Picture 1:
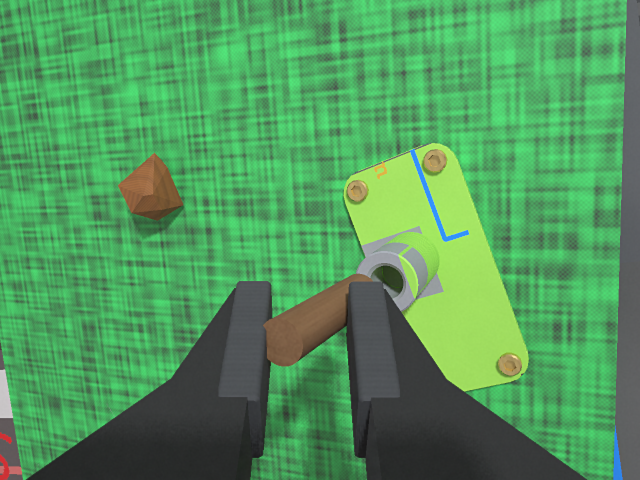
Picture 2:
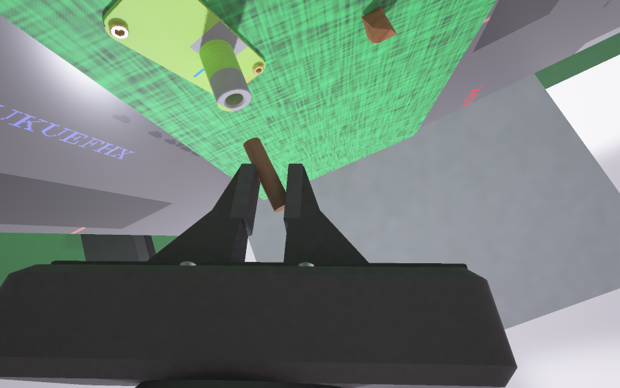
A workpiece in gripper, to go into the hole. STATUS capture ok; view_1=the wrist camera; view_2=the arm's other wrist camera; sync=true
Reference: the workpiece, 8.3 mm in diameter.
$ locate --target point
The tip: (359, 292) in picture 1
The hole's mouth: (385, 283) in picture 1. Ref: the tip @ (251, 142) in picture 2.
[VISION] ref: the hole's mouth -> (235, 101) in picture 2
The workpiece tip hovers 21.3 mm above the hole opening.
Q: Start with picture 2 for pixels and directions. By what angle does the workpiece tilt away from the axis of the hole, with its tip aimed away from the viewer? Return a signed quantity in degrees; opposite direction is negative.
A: -0.5
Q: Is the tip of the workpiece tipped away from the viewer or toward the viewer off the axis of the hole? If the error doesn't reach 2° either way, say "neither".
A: neither
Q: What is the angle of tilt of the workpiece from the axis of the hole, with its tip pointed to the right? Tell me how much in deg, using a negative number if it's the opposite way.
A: -4.2
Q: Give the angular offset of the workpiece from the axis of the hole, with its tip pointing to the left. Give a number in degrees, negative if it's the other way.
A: 4.2
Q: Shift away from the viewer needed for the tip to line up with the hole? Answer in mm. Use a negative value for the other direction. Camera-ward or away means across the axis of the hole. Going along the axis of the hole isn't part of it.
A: -3.5
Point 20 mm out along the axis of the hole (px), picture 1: (360, 305)
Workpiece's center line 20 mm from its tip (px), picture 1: (318, 318)
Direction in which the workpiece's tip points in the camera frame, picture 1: [0.44, -0.16, 0.88]
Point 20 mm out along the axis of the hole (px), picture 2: (249, 137)
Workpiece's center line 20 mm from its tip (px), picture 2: (269, 180)
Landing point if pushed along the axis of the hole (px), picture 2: (236, 105)
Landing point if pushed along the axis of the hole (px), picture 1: (386, 269)
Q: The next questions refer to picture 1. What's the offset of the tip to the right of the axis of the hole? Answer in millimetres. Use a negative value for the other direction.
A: 0.1
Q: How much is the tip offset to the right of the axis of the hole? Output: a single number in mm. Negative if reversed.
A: 0.1
